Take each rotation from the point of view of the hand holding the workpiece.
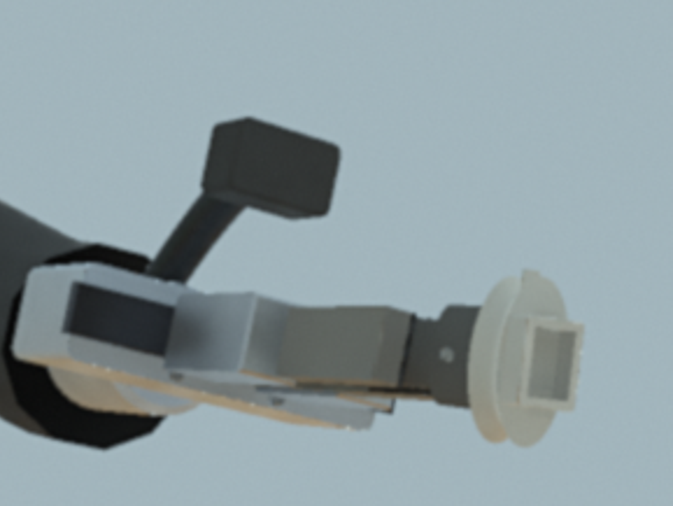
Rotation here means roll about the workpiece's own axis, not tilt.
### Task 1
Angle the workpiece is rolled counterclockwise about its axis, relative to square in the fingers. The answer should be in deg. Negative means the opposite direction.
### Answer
-7.0
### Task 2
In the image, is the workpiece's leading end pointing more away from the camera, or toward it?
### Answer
toward
